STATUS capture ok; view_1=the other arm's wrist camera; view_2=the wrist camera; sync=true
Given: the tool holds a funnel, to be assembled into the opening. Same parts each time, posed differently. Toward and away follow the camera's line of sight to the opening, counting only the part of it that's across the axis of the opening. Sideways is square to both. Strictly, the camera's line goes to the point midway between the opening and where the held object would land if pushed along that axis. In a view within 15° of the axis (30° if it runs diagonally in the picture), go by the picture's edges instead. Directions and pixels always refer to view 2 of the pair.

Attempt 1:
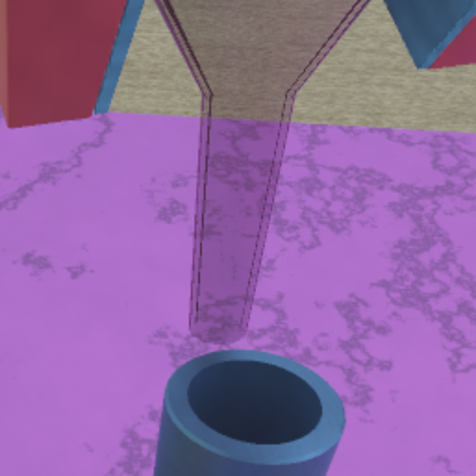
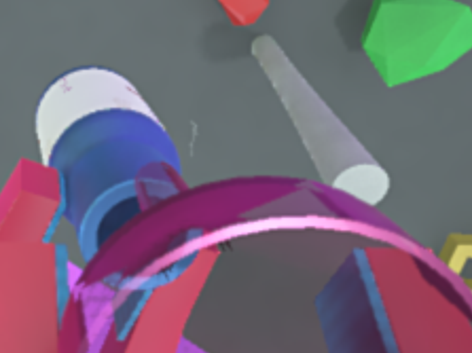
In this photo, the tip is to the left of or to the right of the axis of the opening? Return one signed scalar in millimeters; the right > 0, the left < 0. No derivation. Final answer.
6
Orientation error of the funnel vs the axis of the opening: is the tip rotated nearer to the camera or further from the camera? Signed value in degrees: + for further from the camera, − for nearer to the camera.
3
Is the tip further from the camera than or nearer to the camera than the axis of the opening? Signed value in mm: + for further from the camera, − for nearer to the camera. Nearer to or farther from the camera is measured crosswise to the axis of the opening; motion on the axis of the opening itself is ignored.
-9
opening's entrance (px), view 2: (141, 237)

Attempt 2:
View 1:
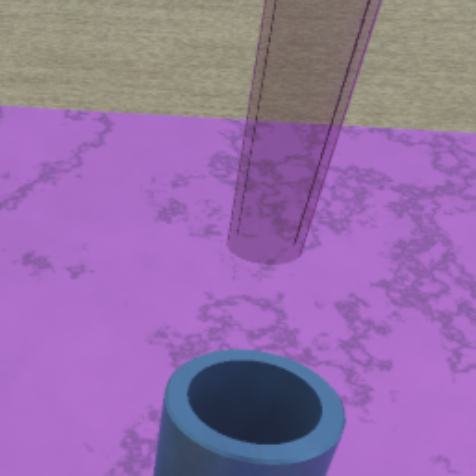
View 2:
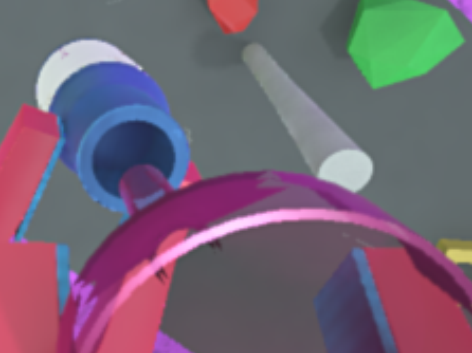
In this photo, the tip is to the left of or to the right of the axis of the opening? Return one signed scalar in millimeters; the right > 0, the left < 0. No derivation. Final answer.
-2
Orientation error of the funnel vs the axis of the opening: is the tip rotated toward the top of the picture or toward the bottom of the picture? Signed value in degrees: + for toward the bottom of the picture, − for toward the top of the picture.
0
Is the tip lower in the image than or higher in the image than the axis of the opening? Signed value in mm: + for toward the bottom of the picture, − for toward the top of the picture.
-1
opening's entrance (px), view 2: (133, 160)

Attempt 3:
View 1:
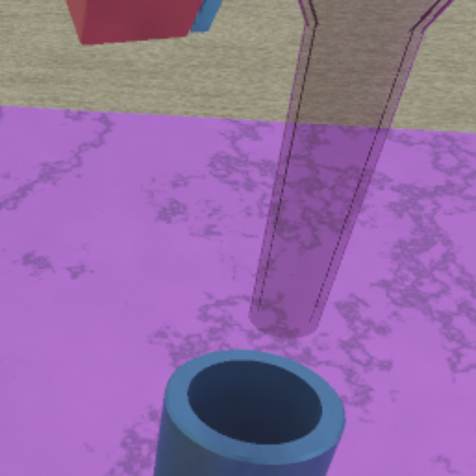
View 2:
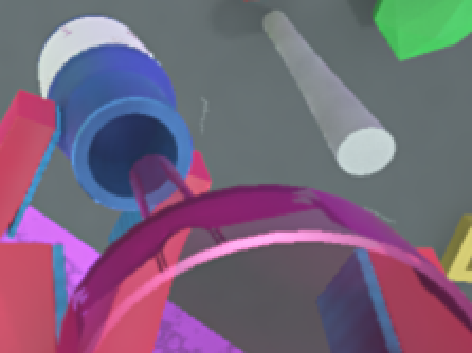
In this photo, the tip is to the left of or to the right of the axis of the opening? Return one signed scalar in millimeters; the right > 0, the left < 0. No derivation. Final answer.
2
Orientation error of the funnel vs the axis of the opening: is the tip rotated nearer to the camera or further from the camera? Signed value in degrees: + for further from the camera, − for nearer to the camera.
0
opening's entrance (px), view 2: (132, 156)

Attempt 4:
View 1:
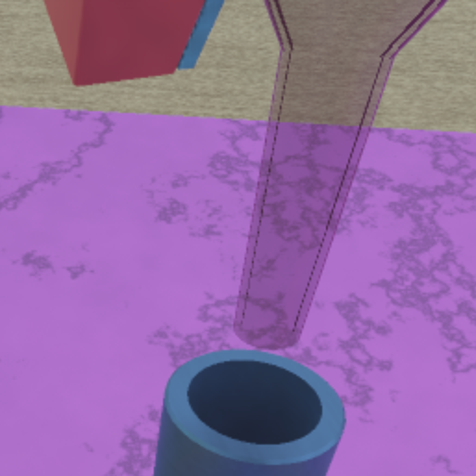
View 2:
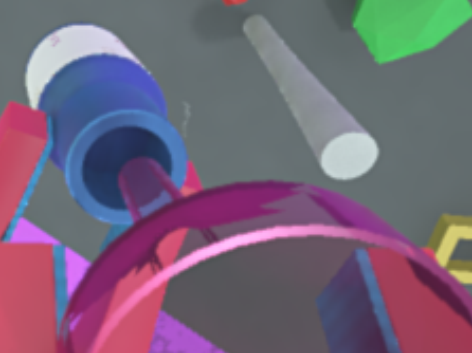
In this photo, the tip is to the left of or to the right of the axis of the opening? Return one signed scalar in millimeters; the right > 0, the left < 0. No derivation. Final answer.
1
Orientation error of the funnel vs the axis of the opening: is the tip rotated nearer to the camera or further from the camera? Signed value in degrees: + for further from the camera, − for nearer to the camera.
0
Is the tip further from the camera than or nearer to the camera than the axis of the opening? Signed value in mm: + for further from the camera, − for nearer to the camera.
-1
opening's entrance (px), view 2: (127, 169)

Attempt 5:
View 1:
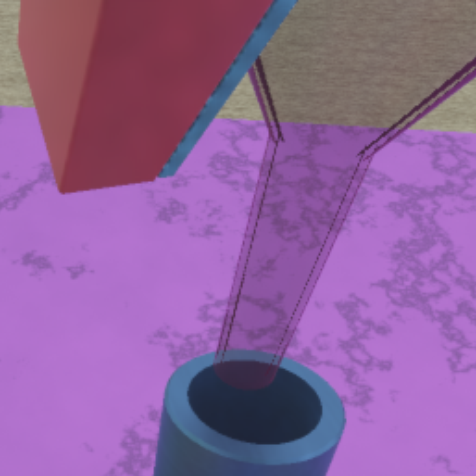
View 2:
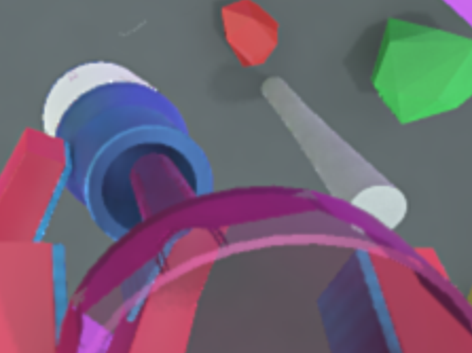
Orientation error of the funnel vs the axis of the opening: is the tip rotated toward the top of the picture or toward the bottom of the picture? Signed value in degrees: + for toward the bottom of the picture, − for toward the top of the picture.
-7
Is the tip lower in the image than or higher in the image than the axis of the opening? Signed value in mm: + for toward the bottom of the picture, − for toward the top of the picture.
-3
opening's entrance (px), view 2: (149, 188)
